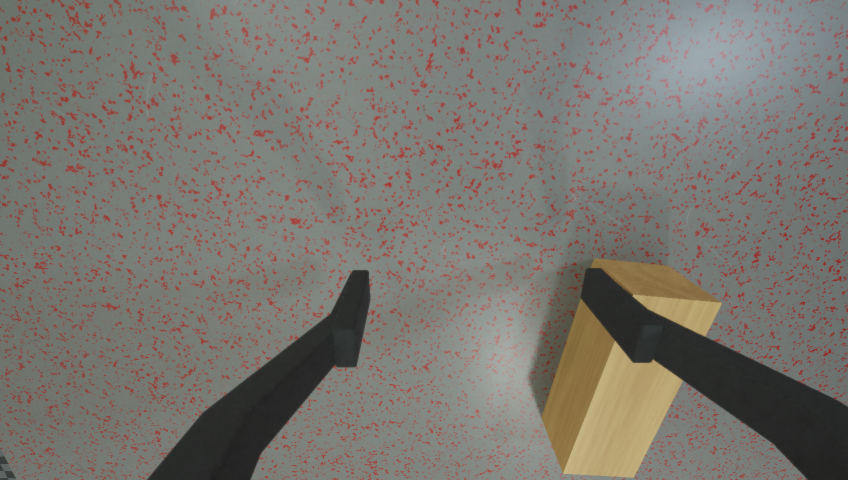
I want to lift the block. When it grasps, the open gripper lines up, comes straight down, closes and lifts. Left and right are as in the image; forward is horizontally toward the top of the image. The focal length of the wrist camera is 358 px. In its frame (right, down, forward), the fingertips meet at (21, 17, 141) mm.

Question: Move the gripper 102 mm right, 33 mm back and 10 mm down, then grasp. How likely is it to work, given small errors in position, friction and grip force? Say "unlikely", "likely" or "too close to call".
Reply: unlikely

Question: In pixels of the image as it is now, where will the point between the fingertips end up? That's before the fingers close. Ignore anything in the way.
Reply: (689, 332)

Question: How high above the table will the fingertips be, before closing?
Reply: 13 mm

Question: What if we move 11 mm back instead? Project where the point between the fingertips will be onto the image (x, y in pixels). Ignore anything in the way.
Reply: (475, 307)

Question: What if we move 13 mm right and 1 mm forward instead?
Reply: (510, 282)

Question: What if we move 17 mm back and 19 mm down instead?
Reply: (467, 296)

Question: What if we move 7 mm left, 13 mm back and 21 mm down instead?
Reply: (452, 287)
